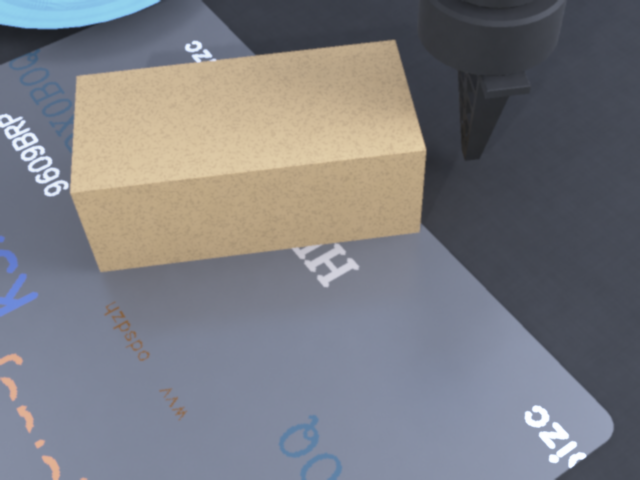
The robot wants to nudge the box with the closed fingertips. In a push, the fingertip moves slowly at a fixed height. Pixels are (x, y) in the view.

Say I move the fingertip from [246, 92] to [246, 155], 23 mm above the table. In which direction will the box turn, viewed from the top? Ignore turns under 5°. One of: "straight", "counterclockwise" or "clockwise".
straight
